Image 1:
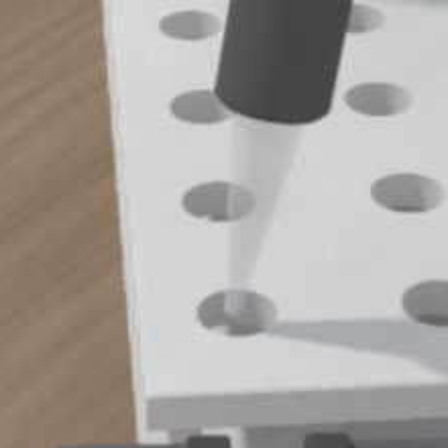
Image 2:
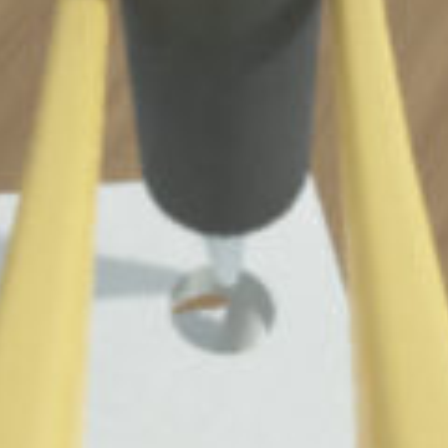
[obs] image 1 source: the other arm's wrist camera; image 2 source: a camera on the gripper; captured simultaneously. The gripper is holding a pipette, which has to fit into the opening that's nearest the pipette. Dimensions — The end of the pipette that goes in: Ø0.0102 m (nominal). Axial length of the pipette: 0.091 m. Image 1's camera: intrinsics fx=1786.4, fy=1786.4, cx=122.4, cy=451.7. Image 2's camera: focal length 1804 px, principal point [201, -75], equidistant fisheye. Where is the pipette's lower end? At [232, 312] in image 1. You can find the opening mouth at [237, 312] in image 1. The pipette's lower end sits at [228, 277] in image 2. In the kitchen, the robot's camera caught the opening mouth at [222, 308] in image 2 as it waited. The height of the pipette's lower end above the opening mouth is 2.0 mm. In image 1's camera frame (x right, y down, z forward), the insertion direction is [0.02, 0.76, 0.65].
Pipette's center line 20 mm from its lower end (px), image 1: [257, 178]
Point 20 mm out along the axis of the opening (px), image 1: [239, 192]
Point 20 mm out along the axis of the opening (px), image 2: [246, 201]
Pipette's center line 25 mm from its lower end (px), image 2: [225, 185]
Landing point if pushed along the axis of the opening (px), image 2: [225, 287]
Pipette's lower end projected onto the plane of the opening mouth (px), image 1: [232, 324]
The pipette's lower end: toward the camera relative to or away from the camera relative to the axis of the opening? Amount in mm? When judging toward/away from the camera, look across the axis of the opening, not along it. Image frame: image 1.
2.7 mm toward
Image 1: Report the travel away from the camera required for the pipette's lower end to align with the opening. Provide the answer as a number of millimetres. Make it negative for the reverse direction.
2.7
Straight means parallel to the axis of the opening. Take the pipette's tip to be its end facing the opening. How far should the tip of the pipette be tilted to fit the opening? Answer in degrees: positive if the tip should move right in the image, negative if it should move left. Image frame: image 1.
+8.8°
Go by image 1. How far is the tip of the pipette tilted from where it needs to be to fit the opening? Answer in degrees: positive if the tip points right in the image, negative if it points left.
-8.8°
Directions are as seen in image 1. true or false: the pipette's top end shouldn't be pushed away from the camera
true
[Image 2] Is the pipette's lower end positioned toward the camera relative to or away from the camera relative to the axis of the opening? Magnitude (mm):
2.8 mm away
